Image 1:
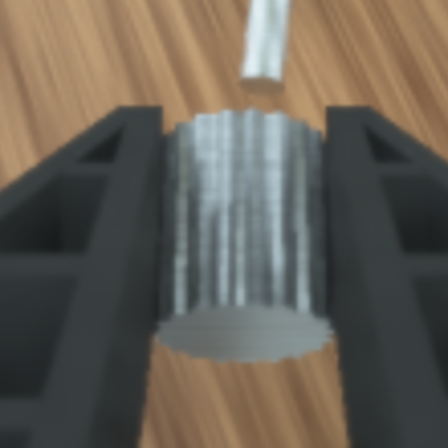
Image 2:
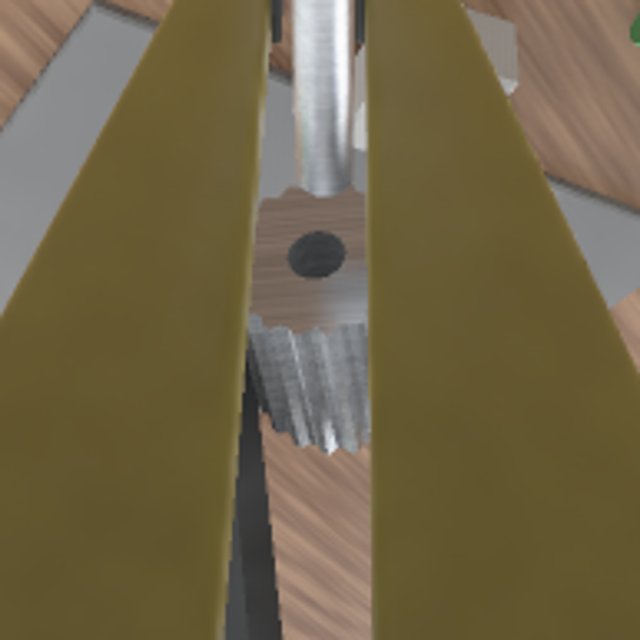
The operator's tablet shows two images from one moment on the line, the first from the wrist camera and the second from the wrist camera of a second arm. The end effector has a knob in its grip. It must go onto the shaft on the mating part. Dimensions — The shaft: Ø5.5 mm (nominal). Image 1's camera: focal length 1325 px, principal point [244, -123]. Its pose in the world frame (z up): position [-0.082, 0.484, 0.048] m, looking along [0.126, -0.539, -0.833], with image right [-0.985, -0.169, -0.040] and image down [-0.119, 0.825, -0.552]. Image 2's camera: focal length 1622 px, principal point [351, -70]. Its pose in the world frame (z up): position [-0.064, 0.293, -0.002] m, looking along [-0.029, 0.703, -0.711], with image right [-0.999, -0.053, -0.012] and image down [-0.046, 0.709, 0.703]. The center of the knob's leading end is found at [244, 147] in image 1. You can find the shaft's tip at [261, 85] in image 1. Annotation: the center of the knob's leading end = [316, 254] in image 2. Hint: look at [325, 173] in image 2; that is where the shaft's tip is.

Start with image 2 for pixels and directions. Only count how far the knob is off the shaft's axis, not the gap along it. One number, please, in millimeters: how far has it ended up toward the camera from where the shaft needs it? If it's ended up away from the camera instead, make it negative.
+3 mm
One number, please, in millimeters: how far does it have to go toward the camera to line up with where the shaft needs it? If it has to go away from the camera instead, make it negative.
-3 mm
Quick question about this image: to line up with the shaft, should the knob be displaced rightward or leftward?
It should be displaced rightward.
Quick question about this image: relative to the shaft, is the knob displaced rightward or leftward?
It's displaced leftward.
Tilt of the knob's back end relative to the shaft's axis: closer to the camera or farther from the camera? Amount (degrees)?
closer, 2.1°
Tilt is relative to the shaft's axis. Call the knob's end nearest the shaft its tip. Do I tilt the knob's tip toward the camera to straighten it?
Yes.
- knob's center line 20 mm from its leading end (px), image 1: [244, 325]
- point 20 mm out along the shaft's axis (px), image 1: [241, 251]
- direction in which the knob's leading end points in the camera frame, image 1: [0.00, -0.80, 0.60]
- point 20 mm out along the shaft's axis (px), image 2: [327, 293]
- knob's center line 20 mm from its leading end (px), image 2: [341, 370]
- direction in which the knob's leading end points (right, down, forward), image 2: [-0.12, -0.75, -0.65]
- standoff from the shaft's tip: 9 mm
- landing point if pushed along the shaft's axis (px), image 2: [315, 197]
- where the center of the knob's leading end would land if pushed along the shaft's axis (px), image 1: [253, 74]
